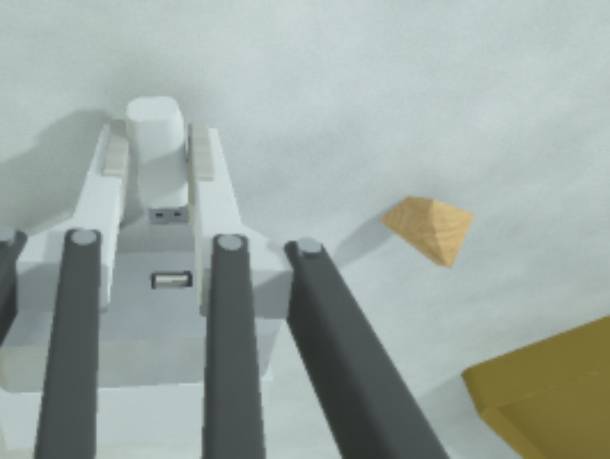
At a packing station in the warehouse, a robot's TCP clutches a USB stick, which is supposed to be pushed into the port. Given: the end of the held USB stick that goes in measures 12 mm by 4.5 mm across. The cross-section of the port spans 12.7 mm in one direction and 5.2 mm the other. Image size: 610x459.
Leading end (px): (170, 217)
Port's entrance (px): (171, 279)
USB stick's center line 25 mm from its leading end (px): (162, 168)
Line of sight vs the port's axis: 31.5°
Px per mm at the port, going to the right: 3.3
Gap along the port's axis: 15.5 mm
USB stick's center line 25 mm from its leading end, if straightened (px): (174, 161)
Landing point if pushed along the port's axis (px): (167, 248)
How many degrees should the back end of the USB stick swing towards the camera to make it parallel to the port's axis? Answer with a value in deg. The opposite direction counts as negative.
-5.8
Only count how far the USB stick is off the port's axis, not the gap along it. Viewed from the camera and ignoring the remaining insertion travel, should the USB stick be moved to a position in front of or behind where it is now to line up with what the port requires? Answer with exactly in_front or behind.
in_front
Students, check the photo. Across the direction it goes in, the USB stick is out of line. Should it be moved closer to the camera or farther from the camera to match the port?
Closer
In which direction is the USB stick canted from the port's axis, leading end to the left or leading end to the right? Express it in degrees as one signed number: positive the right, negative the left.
7.8
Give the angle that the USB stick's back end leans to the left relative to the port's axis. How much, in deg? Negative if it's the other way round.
7.8
